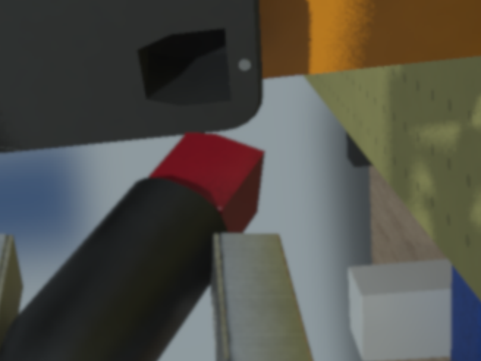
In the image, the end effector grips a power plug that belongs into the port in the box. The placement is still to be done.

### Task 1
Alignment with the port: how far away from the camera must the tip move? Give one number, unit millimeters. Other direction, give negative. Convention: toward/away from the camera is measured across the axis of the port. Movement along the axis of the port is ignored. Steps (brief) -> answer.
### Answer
Tip at (223, 167), port at (184, 70)
Gap along the axis ≈ 10.7 mm
Pushed straight in, it lands at (220, 129)
Its miss has a component of 61.2 px further from the camera
Scale that way ≈ 4.57 px/mm
Offset = 61.2 / 4.57 = 13.4 mm
So: -13.4
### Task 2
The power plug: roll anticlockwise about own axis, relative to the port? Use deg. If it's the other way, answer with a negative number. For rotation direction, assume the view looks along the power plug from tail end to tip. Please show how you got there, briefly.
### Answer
Across its tip, its midline runs from (186, 153) to (261, 182)
Matched to the port, that would run from (186, 158) to (262, 177)
So it's rolled about 8° clockwise
So: -8
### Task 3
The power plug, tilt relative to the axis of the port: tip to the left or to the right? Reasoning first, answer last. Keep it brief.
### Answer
Tip at (223, 167)
30 mm back along its center line: (132, 283)
If it were straight, that would be at (233, 302)
The difference has a component of 100.2 px to the left
At about 6.73 px/mm, that's 100.2 / 6.73 = 14.9 mm
Its tail end leans asin(14.9 / 30) = 30° that way, so its tip points to the right
So: right
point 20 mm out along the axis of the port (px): (186, 143)
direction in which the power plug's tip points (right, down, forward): [0.51, -0.62, 0.60]
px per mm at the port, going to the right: 5.8
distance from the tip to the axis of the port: 14.6 mm
